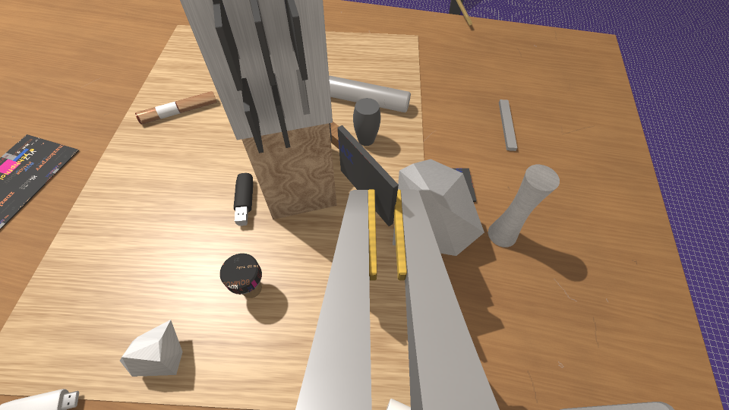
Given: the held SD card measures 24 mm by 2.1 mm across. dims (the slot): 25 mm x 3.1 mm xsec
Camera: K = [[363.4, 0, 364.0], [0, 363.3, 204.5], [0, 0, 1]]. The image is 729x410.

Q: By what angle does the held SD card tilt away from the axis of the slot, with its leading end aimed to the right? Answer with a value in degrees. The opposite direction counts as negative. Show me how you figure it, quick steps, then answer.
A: Leading end at (341, 149)
30 mm back along its center line: (389, 203)
If it were straight, that would be at (361, 215)
The difference has a component of 30.5 px to the right
At about 2.96 px/mm, that's 30.5 / 2.96 = 10.3 mm
Its back end leans asin(10.3 / 30) = 20° that way, so its leading end points to the left
Answer: -20

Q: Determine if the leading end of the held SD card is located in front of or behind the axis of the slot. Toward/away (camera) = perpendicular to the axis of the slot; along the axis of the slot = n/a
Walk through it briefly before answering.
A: Leading end at (341, 149), slot at (303, 93)
Gap along the axis ≈ 41.4 mm
Pushed straight in, it lands at (319, 79)
Its miss has a component of 9.1 px toward the viewer
Scale that way ≈ 1.87 px/mm
Offset = 9.1 / 1.87 = 4.9 mm
Answer: In front
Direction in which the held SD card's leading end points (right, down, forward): [-0.58, -0.68, 0.44]
